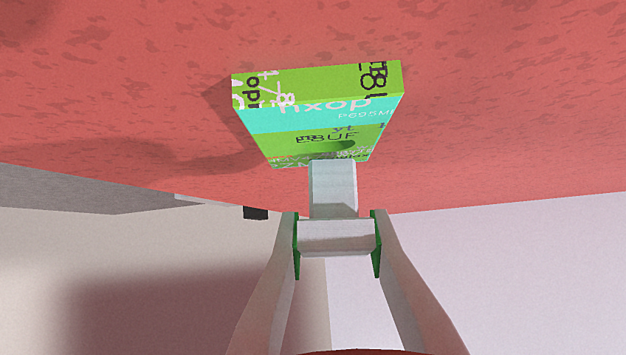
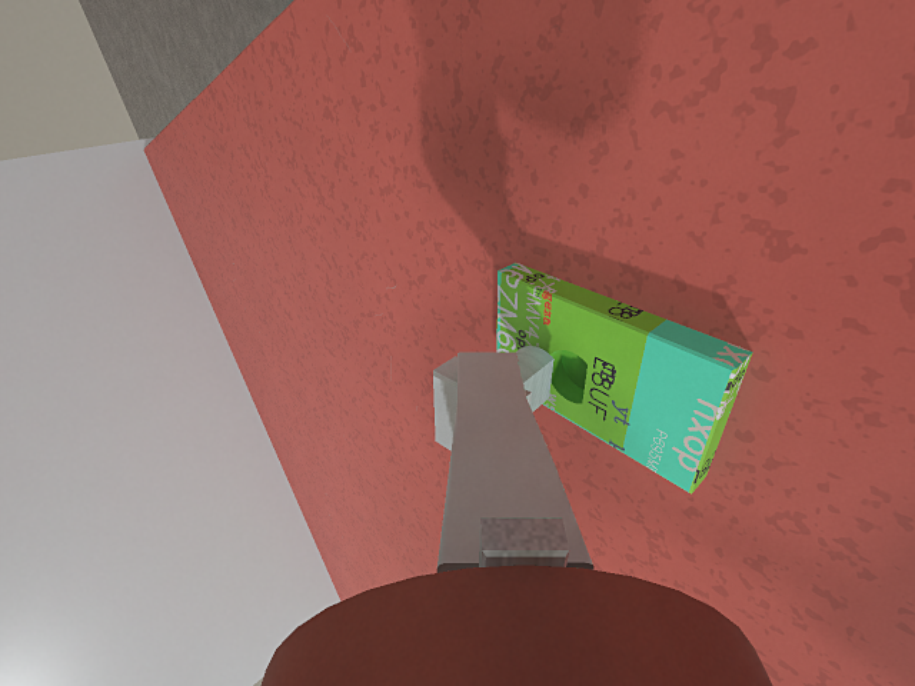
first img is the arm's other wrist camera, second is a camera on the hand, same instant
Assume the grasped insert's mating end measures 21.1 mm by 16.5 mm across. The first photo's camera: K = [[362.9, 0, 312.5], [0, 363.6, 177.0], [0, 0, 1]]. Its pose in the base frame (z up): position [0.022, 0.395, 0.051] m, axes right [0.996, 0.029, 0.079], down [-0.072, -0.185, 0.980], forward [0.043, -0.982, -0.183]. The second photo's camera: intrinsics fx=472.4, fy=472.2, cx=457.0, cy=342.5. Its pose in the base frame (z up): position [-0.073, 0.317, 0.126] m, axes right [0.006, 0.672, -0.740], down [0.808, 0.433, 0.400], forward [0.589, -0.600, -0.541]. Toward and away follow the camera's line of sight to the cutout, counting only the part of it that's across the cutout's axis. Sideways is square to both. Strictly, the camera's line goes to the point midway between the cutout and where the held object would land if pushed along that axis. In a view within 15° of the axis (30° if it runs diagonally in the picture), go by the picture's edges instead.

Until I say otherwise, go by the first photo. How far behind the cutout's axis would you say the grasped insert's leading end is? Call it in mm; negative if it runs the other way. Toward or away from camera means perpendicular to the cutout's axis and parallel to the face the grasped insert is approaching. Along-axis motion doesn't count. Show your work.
The first photo: tip at (331, 162), cutout at (329, 145)
The second photo: tip at (537, 371), cutout at (570, 377)
Let g be the gap along the axis, d the offset away from the first photo's camera, and s the offset to the right in the first photo
s ≈ 0.1 mm
In the first photo it looks 7.6 mm out along the axis: 0.96 g + 0.26 d = 7.6
In the second photo it looks -8.4 mm across the axis (down is positive): -0.79 d + 0.61 s = -8.4
Solving: g = 5.0 mm, d = 10.7 mm
Answer: +10.7
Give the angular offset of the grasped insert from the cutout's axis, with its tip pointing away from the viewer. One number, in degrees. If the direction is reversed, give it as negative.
+7
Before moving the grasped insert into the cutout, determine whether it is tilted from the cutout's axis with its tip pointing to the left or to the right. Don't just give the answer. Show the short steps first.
Tip at (331, 162)
30 mm back along its center line: (334, 230)
If it were straight, that would be at (337, 230)
The difference has a component of 3.3 px to the left
At about 2.36 px/mm, that's 3.3 / 2.36 = 1.4 mm
Its back end leans asin(1.4 / 30) = 3° that way, so its tip points to the right
Answer: Right
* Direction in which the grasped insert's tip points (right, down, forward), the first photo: [-0.02, -0.95, 0.30]
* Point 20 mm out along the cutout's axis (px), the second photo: (533, 403)
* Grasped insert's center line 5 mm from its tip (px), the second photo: (530, 378)
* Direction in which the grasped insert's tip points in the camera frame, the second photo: [0.66, -0.40, 0.64]
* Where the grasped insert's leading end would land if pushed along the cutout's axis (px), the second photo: (546, 366)
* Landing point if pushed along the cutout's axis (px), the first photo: (330, 151)
